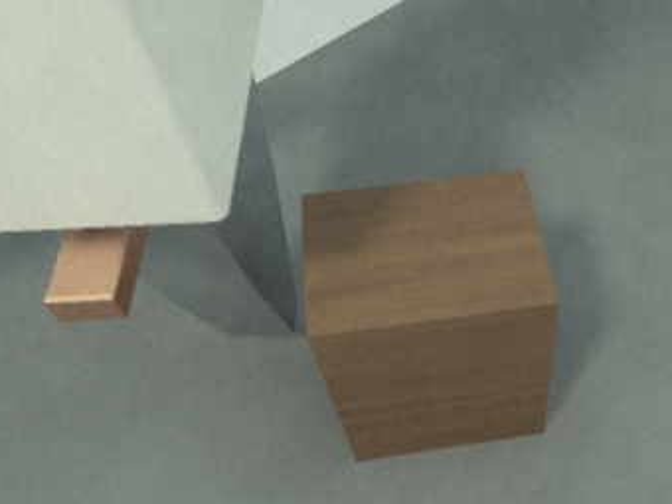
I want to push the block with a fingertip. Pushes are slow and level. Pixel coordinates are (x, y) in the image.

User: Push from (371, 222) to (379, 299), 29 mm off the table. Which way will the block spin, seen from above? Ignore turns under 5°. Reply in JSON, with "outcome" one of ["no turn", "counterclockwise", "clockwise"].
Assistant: {"outcome": "counterclockwise"}
